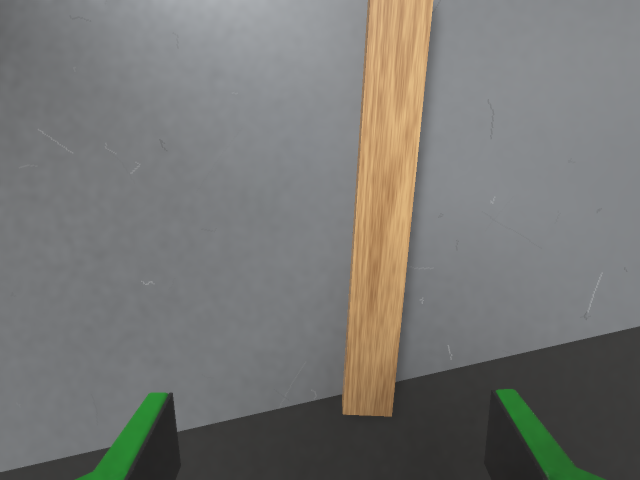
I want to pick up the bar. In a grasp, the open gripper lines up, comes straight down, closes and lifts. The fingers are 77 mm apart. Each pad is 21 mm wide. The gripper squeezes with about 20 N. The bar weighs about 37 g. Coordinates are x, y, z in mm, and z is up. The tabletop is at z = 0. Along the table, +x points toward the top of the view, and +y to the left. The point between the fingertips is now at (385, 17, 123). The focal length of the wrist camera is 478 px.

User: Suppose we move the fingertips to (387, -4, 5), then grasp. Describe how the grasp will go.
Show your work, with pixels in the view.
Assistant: Open fingertips: (291, 265) and (450, 264)
Their height above the table: 5 mm
Way in: clear.
The fingers overlap it by 7 mm from their tips.
Width at the pads: 26 mm
Once gripped, the pads press on it head-on.
Weight: about 37 g
Center of mass: (381, 225), 20 mm horizontally from the middle of where it's gripped
The pads can hold that.
Answer: It's held firmly, and lifts cleanly.

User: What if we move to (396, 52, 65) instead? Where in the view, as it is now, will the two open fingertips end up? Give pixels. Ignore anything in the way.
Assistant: (126, 295) and (339, 293)

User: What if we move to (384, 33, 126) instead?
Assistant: (108, 440) and (424, 437)
